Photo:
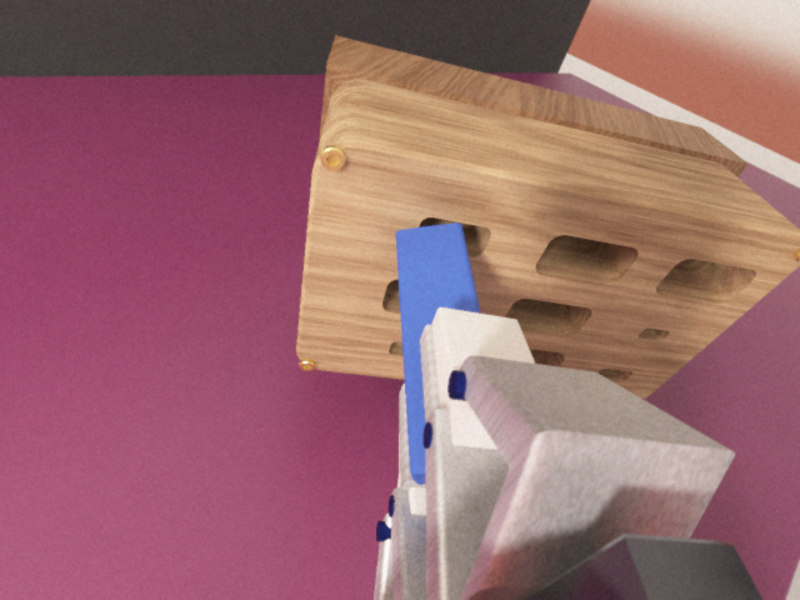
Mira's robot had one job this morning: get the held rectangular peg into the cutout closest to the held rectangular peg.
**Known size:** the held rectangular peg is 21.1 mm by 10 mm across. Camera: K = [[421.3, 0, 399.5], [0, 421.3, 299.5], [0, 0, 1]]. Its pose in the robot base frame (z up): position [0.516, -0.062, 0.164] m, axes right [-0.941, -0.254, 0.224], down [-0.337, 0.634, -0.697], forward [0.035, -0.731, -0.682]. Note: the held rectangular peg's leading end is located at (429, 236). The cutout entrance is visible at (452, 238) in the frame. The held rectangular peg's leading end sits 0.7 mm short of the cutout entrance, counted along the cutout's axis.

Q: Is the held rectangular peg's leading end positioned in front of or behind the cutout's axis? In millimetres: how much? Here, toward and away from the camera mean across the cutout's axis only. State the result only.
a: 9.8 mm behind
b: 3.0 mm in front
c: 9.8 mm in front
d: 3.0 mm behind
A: b
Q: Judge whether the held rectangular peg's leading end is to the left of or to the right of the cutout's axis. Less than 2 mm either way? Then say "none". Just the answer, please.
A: left
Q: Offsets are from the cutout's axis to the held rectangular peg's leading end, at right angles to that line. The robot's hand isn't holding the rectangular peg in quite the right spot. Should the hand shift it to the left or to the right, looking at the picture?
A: It should shift it to the right.
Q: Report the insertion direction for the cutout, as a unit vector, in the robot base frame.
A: [0.28, -0.96, 0.00]
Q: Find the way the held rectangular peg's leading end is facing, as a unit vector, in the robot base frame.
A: [0.33, -0.94, 0.10]
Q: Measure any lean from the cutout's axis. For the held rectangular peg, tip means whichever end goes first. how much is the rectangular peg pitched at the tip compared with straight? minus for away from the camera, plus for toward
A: +6.4°
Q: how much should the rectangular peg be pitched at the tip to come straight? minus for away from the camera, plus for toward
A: -6.4°
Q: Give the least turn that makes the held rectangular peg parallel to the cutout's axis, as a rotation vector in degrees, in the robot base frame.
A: [6, 2, -3]
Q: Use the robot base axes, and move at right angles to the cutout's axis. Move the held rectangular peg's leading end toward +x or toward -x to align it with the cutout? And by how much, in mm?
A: 7.6 mm -x
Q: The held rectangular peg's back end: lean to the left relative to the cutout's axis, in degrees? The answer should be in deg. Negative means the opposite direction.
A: -0.1
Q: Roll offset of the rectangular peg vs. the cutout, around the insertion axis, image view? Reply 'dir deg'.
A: ccw 19.9
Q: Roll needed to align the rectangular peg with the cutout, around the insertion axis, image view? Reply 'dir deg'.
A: cw 19.9
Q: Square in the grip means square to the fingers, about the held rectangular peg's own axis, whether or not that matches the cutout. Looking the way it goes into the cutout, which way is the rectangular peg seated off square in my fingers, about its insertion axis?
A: Counterclockwise
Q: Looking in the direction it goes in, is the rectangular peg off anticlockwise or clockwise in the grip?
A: anticlockwise
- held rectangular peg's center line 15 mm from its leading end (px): (433, 270)
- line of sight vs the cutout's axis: 37.3°
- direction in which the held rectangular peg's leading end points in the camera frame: [-0.05, -0.78, 0.63]
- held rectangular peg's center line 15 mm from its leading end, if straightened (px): (433, 266)
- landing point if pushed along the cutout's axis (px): (429, 234)
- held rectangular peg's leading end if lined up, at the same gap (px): (453, 239)
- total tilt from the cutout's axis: 6.4°
